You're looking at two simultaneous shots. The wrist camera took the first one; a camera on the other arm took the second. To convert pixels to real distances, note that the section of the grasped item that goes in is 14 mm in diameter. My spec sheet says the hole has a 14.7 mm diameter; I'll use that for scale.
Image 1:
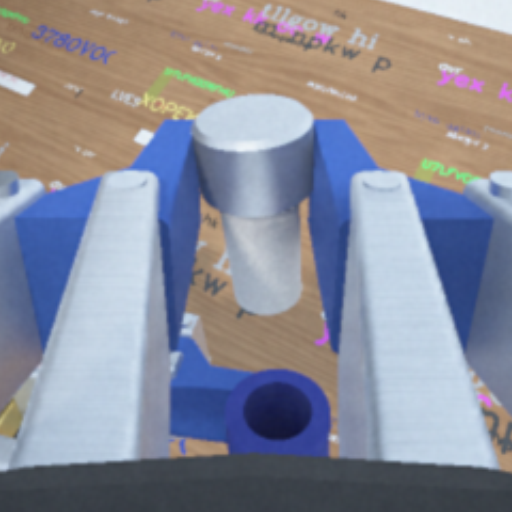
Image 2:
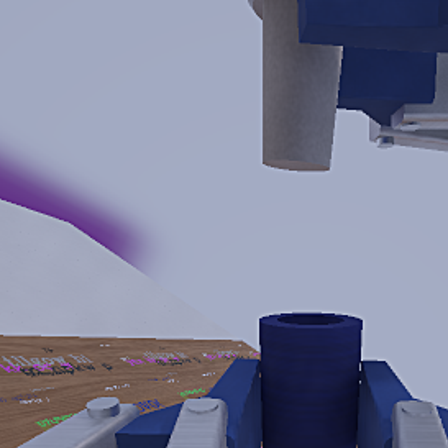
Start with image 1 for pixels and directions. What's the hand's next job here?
Tilt the grasped item's back end 3.0° to the right and 3.0° away from the viewer, pivoting on its tip. Shift the grasped item 1.4 mm to the right and 3.4 mm toward the viewer. Then slide it straight in.
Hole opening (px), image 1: (277, 409)
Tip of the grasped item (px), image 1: (267, 290)
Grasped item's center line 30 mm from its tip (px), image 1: (254, 154)
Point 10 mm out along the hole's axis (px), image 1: (276, 376)
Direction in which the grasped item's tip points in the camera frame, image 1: [0.08, 0.86, 0.50]
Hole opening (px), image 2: (310, 319)
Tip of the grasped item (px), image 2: (296, 166)
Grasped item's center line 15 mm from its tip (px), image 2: (301, 71)
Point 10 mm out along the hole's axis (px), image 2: (311, 271)
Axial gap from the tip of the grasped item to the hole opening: 29.4 mm
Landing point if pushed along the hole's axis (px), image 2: (296, 320)
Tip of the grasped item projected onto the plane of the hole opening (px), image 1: (270, 396)
